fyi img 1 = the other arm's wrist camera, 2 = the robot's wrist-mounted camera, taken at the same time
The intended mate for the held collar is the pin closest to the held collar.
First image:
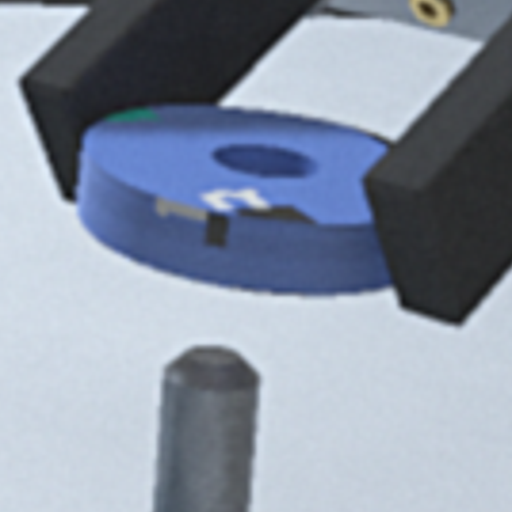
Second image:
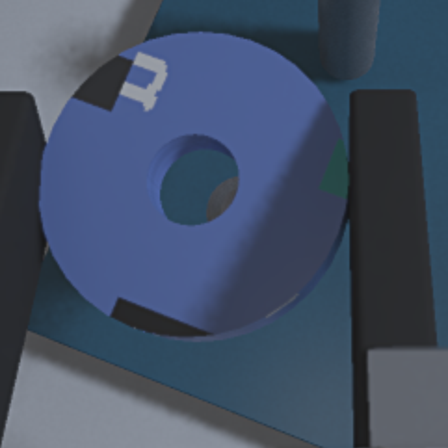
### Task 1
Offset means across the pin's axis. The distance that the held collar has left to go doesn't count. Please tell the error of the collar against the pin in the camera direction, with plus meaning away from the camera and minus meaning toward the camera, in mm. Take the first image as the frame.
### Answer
-1 mm
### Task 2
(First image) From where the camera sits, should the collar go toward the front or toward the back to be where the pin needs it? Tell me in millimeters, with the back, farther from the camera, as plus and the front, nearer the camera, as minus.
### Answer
+1 mm
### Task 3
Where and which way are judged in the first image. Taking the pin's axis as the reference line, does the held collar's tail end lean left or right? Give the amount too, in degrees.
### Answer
Right, 3 deg
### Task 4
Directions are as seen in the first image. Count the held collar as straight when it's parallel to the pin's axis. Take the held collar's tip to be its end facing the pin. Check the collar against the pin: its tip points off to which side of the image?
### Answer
Left
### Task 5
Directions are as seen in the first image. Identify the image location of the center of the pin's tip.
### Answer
(213, 354)
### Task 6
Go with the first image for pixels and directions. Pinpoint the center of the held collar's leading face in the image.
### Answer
(255, 232)
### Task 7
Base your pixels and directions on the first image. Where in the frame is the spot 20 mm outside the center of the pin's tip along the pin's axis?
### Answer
(228, 150)
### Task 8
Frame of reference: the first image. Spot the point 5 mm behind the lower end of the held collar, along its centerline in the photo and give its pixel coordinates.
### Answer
(262, 181)
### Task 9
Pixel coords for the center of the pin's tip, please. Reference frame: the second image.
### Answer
(242, 208)
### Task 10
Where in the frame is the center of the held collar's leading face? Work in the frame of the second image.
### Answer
(203, 192)
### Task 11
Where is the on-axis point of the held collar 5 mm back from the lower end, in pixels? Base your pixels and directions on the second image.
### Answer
(196, 183)
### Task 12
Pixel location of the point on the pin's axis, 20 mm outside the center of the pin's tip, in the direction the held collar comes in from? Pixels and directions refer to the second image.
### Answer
(227, 171)
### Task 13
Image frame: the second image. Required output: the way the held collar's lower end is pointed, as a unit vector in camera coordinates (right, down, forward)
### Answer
[0.04, 0.25, 0.97]
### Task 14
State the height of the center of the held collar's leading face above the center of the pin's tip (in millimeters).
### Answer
13 mm
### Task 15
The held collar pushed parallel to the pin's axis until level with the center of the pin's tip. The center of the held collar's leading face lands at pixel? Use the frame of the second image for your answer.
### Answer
(215, 214)
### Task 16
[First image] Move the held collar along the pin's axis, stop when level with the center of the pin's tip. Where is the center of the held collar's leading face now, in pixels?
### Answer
(245, 362)
